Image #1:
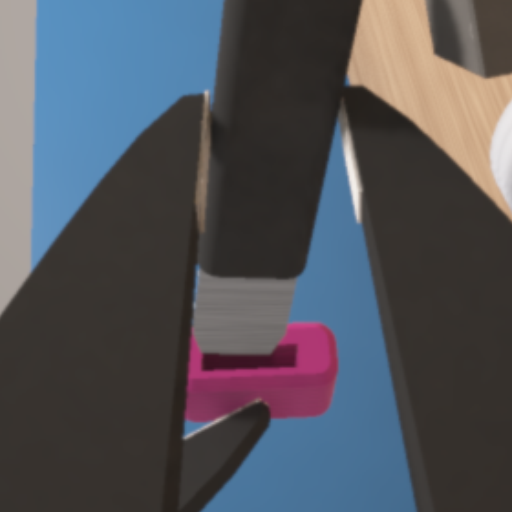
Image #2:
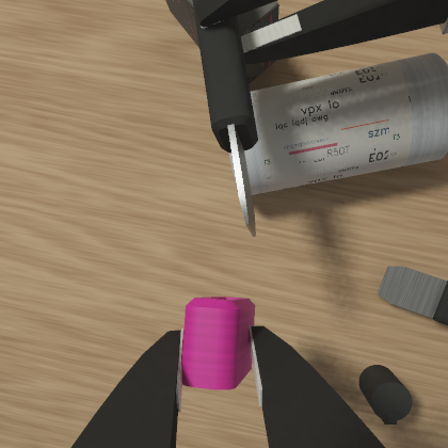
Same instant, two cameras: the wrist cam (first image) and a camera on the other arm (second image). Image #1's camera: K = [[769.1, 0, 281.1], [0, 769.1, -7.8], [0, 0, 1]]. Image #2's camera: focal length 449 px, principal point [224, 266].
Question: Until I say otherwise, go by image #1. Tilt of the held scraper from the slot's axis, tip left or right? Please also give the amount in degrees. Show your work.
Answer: Tip at [235, 351]
50 mm back along its center line: [261, 194]
If it were straight, that would be at [233, 243]
The difference has a component of 27.9 px right
At about 5.19 px/mm, that's 27.9 / 5.19 = 5.4 mm
Its tail end leans asin(5.4 / 50) = 6° that way, so its tip points left
Answer: left, 6°
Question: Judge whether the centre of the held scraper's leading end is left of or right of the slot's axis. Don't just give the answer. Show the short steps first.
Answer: Tip at [235, 351], slot at [250, 357]
Gap along the axis ≈ 21.8 mm
Pushed straight in, it lands at [236, 386]
Its miss has a component of 13.9 px left
Scale that way ≈ 3.94 px/mm
Offset = 13.9 / 3.94 = 3.5 mm
Answer: left
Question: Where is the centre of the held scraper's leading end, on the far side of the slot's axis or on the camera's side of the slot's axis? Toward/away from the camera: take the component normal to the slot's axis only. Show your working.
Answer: Image #1: tip at [235, 351], slot at [250, 357]
Image #2: tip at [251, 230], slot at [227, 298]
Let g be the gap along the axis, d the offset away from image #1's camera, and s the offset to the right in image #1
s ≈ -3.5 mm
In image #1 it looks 1.2 mm out along the axis: 0.36 g + 0.93 d + 0.02 s = 1.2
In image #2 it looks 21.6 mm out along the axis: 1.0 g + 0.01 d + 0.03 s = 21.6
Solving: g = 21.8 mm, d = -7.1 mm
Answer: camera's side
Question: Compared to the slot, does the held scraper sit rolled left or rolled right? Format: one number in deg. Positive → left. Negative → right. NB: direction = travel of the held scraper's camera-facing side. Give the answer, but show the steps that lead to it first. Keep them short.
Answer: Across its tip, its midline runs from [201, 351] to [269, 352]
Matched to the slot, that would run from [201, 351] to [269, 352]
So it's rolled about 0°
Answer: 0
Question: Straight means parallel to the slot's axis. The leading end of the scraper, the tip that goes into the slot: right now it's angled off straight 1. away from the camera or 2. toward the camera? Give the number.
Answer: 2
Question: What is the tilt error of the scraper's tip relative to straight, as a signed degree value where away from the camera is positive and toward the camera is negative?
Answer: -13°
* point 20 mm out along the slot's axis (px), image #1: [250, 323]
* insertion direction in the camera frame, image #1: [-0.03, 0.73, 0.69]
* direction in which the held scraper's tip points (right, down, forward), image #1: [-0.13, 0.86, 0.50]
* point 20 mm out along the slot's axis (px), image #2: [230, 236]
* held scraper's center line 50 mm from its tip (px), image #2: [228, 88]
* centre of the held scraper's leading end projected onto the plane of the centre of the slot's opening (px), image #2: [247, 300]
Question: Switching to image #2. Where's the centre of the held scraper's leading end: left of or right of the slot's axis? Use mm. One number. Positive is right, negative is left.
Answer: 6.3
